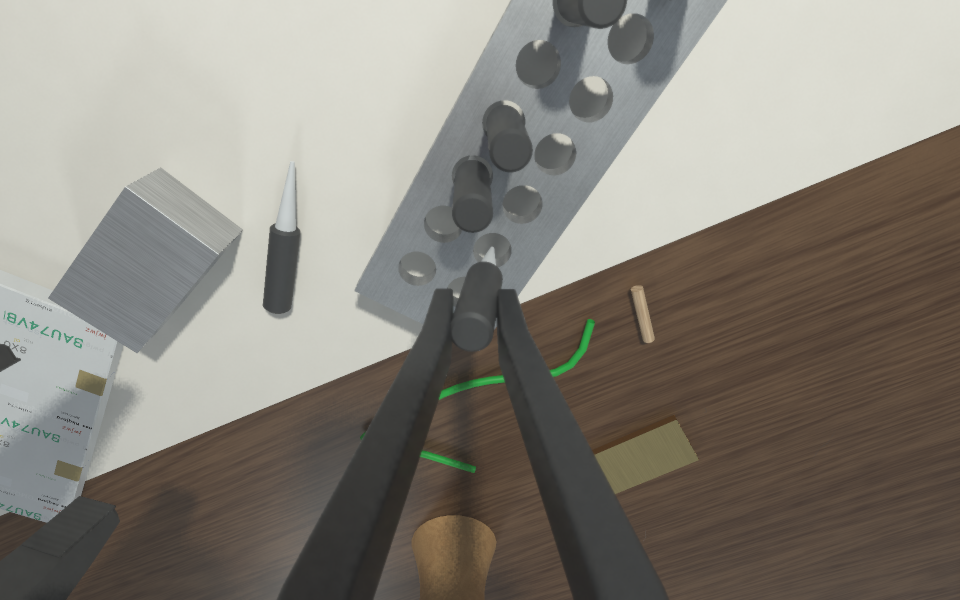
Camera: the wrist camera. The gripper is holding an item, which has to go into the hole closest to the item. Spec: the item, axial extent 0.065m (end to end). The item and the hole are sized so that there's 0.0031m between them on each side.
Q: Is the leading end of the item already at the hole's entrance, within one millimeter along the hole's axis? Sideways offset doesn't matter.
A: Yes
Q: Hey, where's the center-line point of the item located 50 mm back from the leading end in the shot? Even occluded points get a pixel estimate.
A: (476, 309)
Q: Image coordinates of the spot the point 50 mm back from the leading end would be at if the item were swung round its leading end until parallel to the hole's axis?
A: (497, 319)
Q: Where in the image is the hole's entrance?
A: (492, 250)
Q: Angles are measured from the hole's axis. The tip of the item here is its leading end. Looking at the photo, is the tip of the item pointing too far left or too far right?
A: It's pointing too far right.
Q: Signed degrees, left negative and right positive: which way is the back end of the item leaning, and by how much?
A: -6°
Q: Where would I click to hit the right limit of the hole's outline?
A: (511, 249)
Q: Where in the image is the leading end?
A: (492, 248)
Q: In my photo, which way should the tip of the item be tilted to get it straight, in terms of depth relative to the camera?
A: Toward the camera
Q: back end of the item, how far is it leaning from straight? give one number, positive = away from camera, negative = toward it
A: -4°
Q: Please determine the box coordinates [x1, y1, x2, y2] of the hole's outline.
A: [473, 233, 511, 268]
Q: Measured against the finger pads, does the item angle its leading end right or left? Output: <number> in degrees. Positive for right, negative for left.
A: 6
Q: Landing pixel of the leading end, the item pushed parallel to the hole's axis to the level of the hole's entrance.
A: (492, 248)
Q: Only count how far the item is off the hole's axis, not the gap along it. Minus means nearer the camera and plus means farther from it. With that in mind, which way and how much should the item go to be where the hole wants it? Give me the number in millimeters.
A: +1.0 mm
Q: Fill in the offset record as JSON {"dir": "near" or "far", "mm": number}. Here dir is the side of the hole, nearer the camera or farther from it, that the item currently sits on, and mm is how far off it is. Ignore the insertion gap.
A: {"dir": "near", "mm": 1.0}
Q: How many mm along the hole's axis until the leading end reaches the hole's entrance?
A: 0.3 mm
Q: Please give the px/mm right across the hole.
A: 2.8
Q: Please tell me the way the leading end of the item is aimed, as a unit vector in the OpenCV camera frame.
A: [0.11, -0.42, 0.90]
